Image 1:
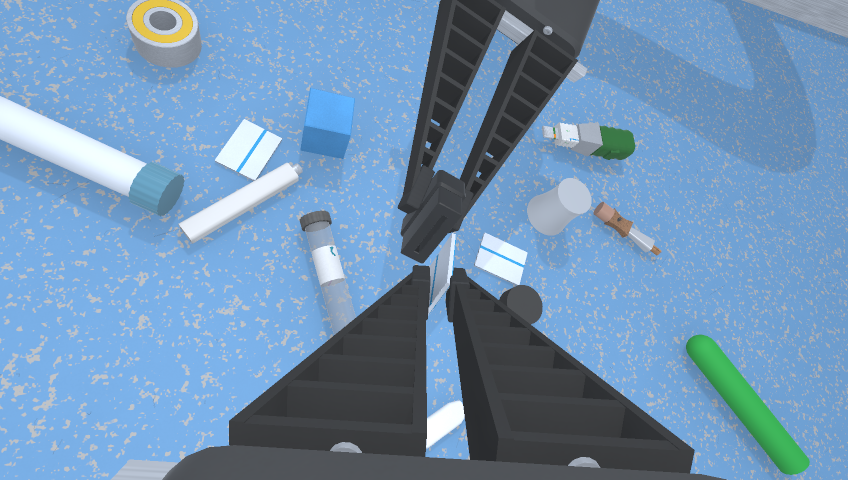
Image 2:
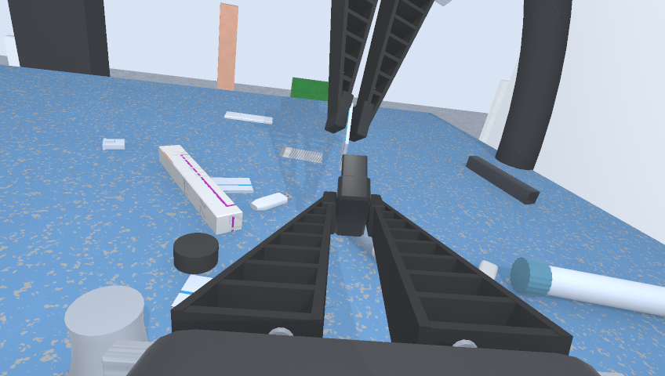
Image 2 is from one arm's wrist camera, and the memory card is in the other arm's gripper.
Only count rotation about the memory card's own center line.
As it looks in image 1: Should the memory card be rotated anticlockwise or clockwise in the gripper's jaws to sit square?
anticlockwise
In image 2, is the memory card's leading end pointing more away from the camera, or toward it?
toward
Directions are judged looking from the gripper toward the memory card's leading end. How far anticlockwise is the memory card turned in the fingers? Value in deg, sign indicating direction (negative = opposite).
-23
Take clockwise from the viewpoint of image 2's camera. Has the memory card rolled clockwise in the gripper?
no
